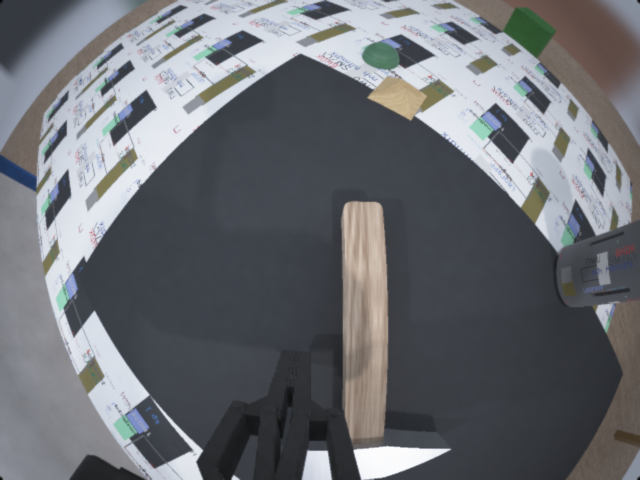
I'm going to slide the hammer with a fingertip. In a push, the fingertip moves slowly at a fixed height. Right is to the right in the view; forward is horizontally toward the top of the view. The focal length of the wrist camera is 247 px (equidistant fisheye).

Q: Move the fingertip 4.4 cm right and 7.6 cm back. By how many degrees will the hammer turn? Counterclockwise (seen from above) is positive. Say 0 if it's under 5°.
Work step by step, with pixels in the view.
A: The push goes from [296, 361] to [361, 456].
In the view, it goes mostly down.
The center of mass is at [356, 445].
The push's line passes through the center of mass.
Pushing down, through the center of mass, slides it with almost no turn.
Answer: 0

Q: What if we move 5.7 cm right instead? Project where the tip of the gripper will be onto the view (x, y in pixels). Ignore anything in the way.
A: [385, 359]
